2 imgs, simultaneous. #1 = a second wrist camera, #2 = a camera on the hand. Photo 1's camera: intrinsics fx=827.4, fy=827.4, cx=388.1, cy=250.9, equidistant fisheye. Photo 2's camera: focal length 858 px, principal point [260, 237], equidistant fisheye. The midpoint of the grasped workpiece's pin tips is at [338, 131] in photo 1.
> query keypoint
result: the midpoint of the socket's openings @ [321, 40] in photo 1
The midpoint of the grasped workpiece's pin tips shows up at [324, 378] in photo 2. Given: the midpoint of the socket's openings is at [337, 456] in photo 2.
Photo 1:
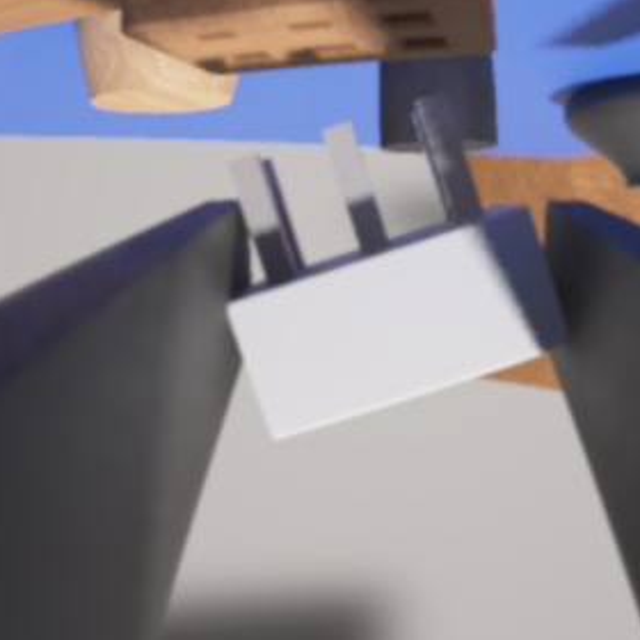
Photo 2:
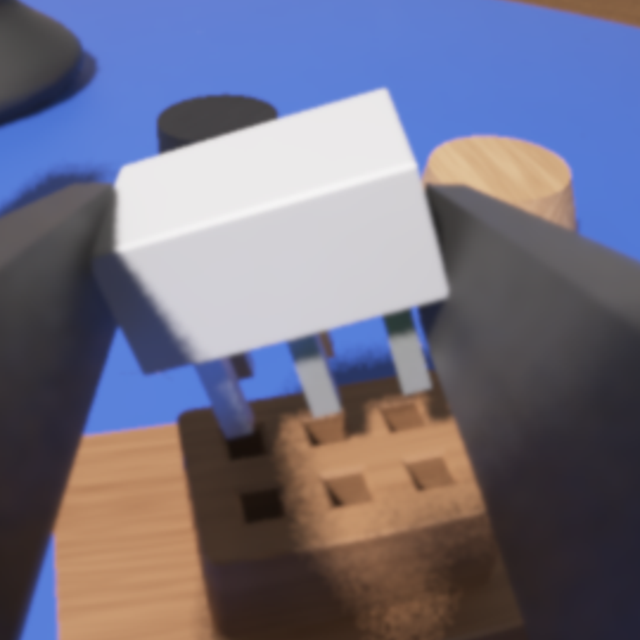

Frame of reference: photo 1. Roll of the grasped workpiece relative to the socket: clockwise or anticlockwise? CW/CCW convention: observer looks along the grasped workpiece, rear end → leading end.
Clockwise
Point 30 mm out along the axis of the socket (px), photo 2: [342, 279]
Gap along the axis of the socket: 11 mm
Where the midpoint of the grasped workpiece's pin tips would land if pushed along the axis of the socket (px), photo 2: [323, 436]
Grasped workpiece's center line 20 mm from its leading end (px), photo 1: [386, 278]
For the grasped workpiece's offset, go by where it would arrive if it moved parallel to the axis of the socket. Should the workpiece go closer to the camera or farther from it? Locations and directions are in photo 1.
Closer
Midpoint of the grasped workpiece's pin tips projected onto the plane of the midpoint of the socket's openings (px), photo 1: [336, 47]
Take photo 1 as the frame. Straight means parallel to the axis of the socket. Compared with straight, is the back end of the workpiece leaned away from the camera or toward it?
Away from the camera
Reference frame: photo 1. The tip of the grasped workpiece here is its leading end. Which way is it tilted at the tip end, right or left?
left
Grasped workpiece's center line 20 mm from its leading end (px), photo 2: [281, 256]
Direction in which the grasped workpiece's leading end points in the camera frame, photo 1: [-0.31, -0.95, -0.06]
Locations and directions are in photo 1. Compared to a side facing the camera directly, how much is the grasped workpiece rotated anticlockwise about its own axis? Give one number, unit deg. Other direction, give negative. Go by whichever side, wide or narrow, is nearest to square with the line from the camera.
1
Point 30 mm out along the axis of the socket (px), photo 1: [327, 279]
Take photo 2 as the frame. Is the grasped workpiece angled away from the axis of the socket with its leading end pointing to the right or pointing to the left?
Right
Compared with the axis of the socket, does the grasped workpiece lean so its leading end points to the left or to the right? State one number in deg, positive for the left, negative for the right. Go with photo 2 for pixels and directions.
-16
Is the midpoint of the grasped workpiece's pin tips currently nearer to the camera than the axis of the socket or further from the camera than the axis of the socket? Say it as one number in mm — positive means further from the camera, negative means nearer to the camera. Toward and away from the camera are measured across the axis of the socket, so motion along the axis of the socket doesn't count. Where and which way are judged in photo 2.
4
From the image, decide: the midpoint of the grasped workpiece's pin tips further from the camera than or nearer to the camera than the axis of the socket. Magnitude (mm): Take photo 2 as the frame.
4 mm further
